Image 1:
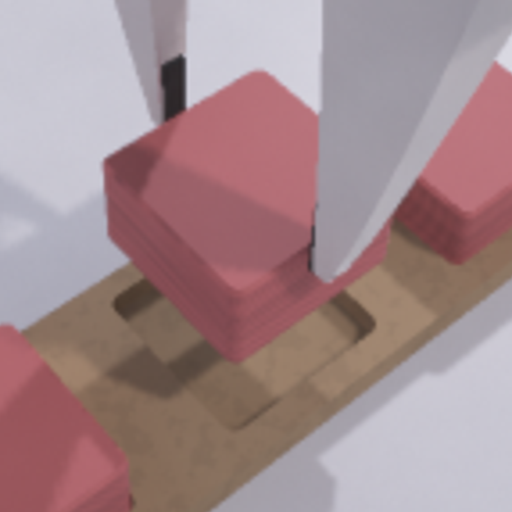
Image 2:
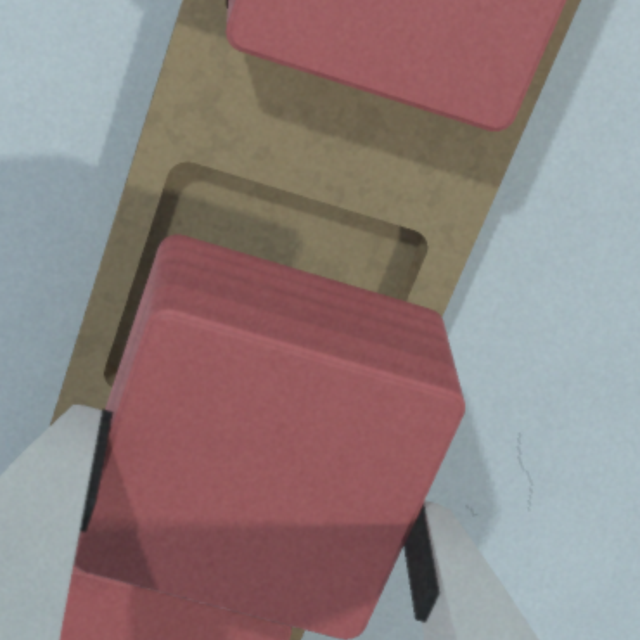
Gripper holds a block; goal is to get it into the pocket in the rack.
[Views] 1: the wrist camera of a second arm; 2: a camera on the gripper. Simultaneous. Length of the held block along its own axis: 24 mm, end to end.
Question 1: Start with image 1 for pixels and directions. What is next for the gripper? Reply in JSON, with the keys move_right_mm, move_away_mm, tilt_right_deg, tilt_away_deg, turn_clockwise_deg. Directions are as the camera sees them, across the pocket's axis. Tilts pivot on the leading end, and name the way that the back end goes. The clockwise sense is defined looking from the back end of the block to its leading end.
{"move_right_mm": 0.2, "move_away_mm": 0.2, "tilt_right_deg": 0, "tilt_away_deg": 0, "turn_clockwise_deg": 0}
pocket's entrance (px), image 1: (243,313)
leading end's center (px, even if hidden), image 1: (246,246)
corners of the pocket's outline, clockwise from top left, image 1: (106,301), (254,205), (382,324), (231,436)
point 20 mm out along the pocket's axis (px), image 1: (246,259)
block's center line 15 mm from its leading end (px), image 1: (248,200)
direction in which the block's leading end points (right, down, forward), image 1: [-0.02, 0.66, 0.75]
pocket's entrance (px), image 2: (262,312)
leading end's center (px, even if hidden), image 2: (261,392)
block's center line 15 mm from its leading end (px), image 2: (262,450)
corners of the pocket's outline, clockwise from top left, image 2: (173,156), (434,236), (342,453), (99,385)
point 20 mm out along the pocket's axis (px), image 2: (262,375)
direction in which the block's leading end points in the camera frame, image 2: [0.00, -0.42, 0.91]
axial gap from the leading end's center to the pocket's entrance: 24.6 mm
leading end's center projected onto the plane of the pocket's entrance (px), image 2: (261,313)
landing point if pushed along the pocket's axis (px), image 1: (243,313)

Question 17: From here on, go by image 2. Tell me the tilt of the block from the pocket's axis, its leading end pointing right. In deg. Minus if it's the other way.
0
